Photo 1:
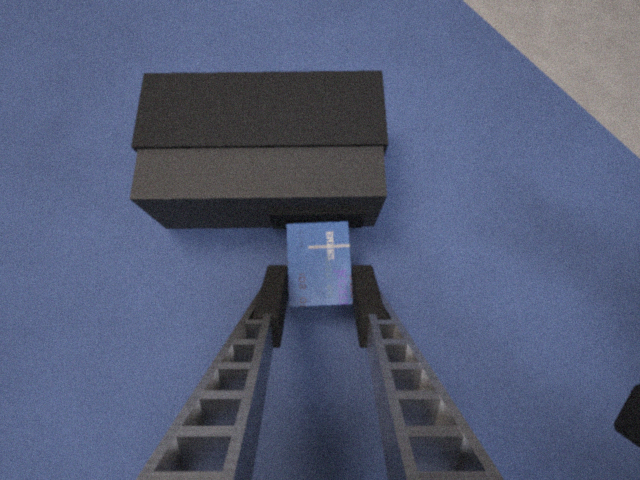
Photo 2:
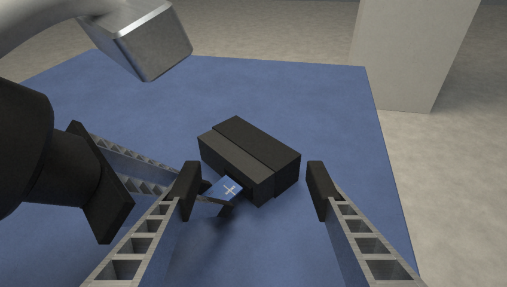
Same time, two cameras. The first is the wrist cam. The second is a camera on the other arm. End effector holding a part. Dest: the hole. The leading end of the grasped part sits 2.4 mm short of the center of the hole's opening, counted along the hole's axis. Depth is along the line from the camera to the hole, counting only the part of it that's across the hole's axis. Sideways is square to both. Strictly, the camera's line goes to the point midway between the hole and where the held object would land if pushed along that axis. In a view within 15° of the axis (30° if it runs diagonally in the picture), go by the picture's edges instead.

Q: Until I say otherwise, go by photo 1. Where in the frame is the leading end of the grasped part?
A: (317, 223)

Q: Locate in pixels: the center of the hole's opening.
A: (317, 221)

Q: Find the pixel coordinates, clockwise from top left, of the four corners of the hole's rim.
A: (286, 220), (348, 219), (348, 222), (286, 223)

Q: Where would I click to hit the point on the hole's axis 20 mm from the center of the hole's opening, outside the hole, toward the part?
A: (318, 269)

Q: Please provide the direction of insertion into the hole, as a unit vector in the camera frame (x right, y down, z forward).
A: [-0.01, -0.95, 0.31]

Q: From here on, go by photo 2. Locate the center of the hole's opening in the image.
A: (236, 183)

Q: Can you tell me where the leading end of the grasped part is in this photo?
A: (234, 181)

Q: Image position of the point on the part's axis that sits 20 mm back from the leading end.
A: (218, 195)

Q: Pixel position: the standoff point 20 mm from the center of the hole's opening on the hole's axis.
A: (219, 195)

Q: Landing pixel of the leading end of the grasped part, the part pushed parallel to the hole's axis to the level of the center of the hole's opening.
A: (236, 180)

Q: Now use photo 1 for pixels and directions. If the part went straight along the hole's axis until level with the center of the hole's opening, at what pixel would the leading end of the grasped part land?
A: (317, 217)

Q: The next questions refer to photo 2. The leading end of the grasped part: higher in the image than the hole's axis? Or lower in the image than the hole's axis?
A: higher

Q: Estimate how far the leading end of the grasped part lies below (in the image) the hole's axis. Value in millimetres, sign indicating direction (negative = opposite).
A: -2.9

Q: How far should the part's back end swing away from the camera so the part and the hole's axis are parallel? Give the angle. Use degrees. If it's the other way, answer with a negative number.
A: -6

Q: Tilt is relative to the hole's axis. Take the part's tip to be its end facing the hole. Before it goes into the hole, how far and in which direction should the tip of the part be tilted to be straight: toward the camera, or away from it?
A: 6° away from the camera

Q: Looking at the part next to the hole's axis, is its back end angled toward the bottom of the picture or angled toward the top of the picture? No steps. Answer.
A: down

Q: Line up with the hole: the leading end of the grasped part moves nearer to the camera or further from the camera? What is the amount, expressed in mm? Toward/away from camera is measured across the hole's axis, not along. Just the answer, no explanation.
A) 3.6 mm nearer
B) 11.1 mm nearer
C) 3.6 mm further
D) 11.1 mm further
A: C

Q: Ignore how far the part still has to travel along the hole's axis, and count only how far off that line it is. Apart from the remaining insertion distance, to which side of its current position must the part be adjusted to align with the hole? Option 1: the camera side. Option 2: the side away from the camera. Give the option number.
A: 2
